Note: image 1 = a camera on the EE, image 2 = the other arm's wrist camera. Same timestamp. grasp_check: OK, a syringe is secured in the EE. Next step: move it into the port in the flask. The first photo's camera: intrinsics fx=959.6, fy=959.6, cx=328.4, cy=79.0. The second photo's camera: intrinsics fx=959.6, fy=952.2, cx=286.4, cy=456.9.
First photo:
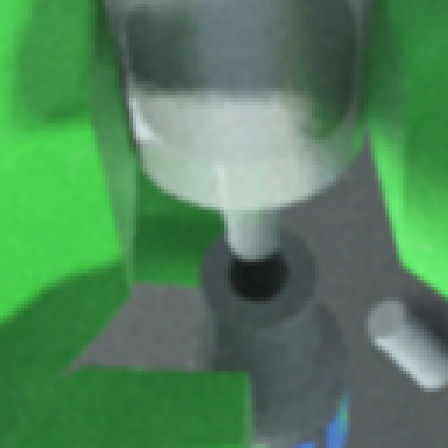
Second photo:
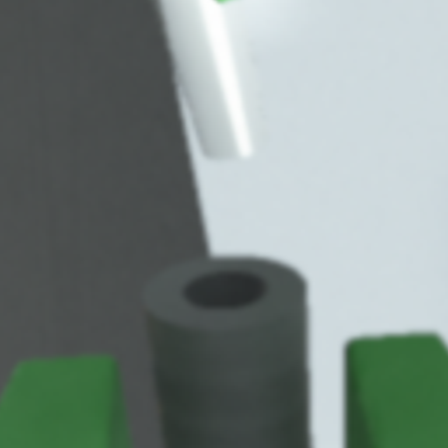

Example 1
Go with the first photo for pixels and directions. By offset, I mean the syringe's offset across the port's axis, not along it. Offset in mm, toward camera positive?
1.6 mm
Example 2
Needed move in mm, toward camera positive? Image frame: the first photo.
-1.6 mm
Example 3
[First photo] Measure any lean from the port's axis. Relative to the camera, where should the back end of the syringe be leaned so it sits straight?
Toward the camera
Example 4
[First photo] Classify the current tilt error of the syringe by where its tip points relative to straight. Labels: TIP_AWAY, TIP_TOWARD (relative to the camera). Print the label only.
TIP_TOWARD
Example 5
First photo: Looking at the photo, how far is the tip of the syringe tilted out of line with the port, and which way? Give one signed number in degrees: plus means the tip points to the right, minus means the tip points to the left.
-2°
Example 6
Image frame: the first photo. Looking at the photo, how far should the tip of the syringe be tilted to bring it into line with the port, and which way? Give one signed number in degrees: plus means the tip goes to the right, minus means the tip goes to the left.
2°
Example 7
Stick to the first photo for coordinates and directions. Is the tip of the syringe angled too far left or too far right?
Too far left
